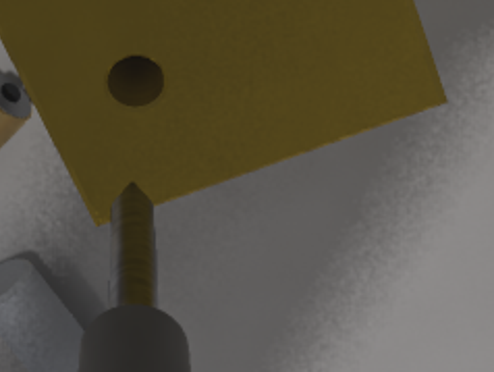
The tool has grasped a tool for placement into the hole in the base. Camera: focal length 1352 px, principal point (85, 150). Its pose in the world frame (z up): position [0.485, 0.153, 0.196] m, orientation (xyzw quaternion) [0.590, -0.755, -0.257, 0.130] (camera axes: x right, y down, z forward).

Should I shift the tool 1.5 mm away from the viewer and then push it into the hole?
Not yet. Swing the tool's rear end 8 degrees away from the viewer, pivoting on its tip. Then make that move, and guide it straight in.
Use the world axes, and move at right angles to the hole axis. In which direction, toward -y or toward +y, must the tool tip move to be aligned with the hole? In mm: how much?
-y, 0.5 mm
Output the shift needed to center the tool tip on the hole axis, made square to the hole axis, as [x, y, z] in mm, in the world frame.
[-1.7, -0.5, 0.0]
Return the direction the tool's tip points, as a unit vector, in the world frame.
[-0.15, 0.12, -0.98]
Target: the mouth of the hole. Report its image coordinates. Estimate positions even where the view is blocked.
(135, 83)
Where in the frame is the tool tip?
(132, 184)
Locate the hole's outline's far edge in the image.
(136, 108)
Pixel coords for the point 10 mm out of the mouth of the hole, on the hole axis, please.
(137, 124)
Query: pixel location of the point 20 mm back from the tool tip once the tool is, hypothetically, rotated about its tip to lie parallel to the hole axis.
(137, 301)
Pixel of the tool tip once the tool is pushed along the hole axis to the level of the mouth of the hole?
(128, 72)
